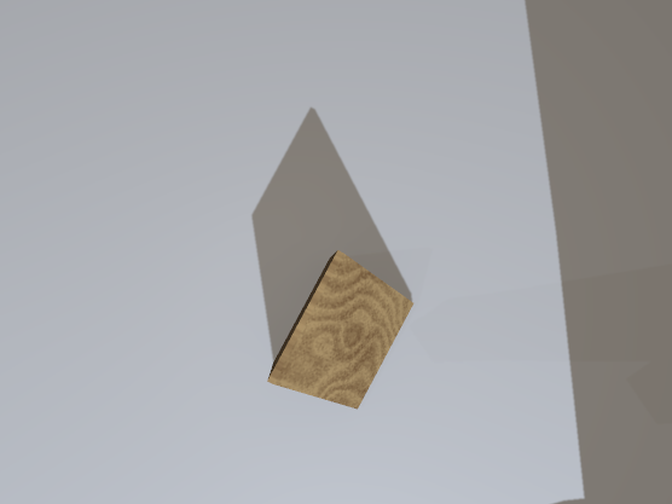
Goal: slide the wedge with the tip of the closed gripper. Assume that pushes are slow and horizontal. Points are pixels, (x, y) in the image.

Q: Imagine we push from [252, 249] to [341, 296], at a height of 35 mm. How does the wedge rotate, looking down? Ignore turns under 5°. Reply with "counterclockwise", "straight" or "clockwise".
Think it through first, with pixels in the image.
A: In the image, it goes mostly right.
The center of mass is at [333, 328]. Projected to the push's height, it's at [337, 332].
The push's line passes above the center of mass.
Pushing right, above the center of mass, turns it clockwise.
Answer: clockwise
